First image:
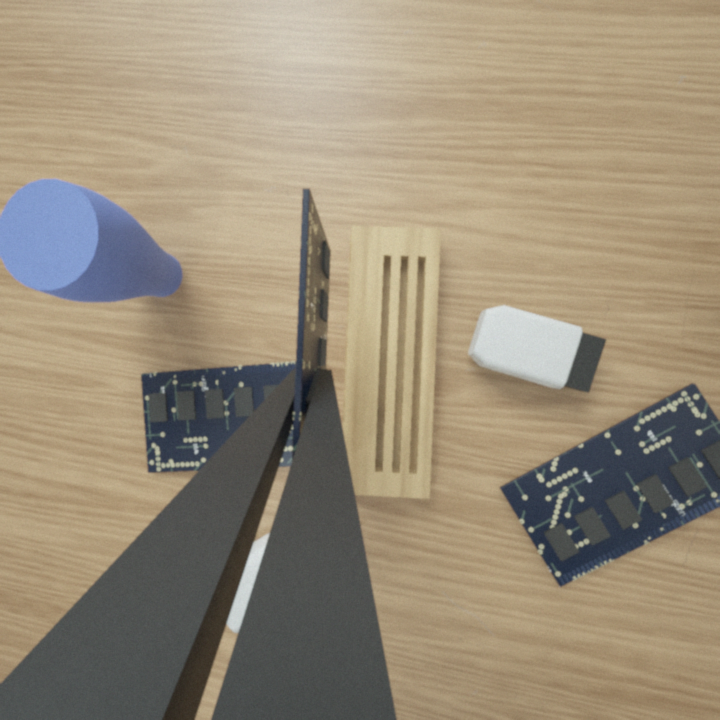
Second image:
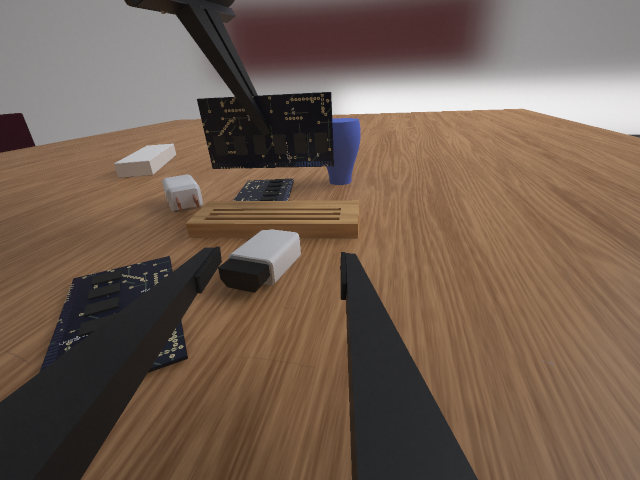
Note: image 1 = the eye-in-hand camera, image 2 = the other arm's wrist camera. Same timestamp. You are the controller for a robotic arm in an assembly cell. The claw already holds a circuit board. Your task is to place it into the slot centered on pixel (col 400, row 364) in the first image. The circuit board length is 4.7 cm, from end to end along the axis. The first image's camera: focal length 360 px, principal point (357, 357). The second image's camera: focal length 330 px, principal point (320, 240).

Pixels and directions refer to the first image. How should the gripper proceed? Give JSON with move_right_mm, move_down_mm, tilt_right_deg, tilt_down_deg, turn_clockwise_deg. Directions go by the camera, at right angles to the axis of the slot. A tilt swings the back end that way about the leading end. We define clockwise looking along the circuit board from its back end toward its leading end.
{"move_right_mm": 28.9, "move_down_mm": -3.4, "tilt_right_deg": 0, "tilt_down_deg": 0, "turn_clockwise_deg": 0}
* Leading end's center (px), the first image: (323, 375)
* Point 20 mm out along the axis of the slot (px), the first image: (405, 365)
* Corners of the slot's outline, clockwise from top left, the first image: (400, 256), (408, 257), (399, 471), (391, 471)
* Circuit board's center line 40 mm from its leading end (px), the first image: (303, 384)
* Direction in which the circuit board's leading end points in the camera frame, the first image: [0.03, 0.00, 1.00]
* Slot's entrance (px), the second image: (272, 214)
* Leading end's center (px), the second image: (272, 167)
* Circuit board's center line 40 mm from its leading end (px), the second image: (264, 107)
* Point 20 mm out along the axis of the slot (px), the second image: (268, 185)
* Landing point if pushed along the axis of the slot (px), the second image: (276, 197)
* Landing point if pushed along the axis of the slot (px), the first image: (330, 372)
